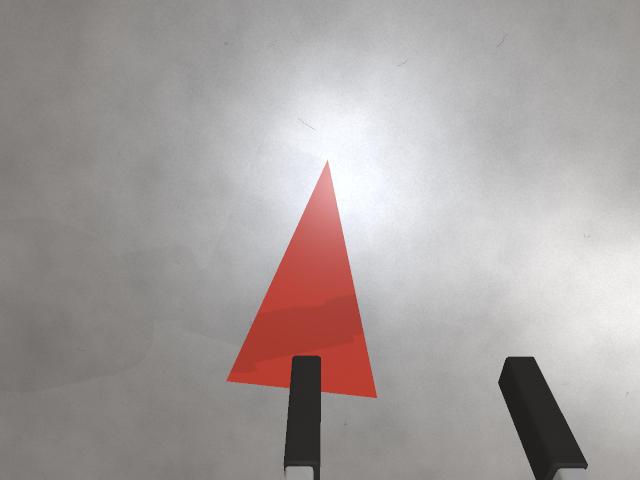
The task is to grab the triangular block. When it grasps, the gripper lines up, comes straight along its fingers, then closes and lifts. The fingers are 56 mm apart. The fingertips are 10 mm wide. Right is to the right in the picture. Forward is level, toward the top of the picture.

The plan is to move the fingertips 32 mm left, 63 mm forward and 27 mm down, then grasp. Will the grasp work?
No
